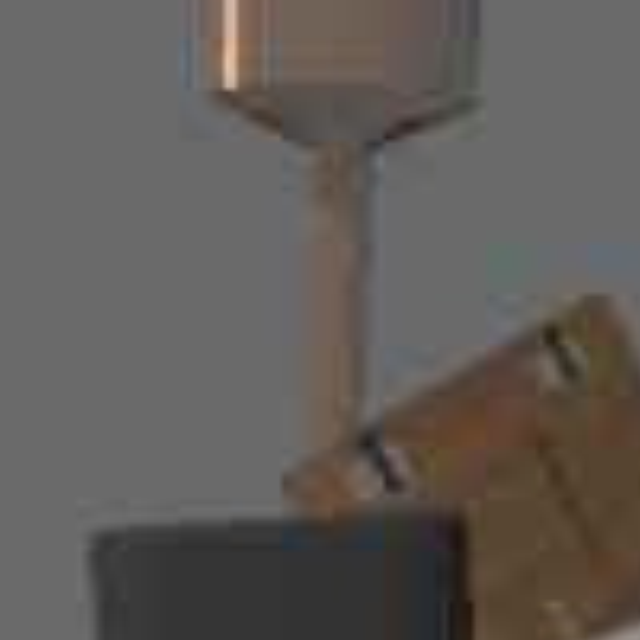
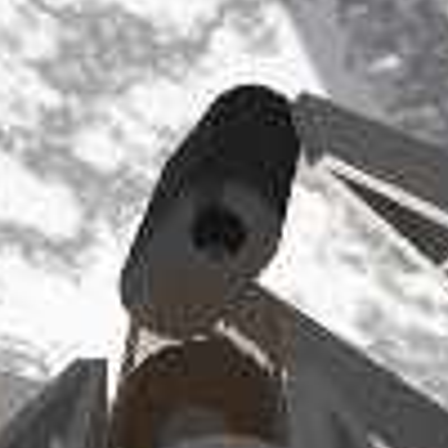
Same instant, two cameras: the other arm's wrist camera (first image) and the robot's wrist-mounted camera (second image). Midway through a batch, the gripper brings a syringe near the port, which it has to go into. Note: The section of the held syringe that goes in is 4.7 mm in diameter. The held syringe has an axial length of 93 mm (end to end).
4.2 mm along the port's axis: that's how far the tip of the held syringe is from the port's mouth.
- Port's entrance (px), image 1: (352, 513)
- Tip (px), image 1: (333, 453)
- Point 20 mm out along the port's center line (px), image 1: (334, 223)
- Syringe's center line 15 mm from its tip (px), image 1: (339, 232)
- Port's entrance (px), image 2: (218, 233)
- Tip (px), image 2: (213, 257)
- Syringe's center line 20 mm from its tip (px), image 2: (207, 324)
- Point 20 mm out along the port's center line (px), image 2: (197, 302)
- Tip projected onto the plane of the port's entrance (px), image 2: (217, 243)
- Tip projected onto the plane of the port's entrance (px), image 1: (337, 514)

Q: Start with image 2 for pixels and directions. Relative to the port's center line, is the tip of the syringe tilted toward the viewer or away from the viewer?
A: Away

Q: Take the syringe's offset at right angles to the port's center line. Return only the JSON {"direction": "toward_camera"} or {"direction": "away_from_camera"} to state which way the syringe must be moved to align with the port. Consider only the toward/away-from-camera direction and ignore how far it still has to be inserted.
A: {"direction": "toward_camera"}

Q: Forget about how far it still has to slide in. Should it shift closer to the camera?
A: Yes
